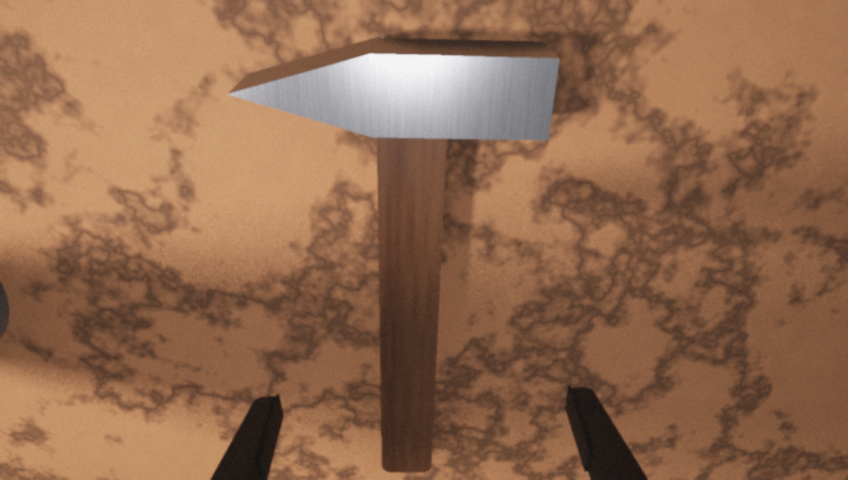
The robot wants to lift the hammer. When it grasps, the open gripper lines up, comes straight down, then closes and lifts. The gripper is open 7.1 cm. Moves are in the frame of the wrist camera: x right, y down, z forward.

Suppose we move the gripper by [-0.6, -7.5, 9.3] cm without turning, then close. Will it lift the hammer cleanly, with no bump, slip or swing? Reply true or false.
true

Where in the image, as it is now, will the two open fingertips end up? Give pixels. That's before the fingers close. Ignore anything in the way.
[323, 157] and [496, 152]

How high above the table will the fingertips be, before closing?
1.5 cm

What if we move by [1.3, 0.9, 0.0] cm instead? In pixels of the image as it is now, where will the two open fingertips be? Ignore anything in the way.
[333, 442] and [617, 434]
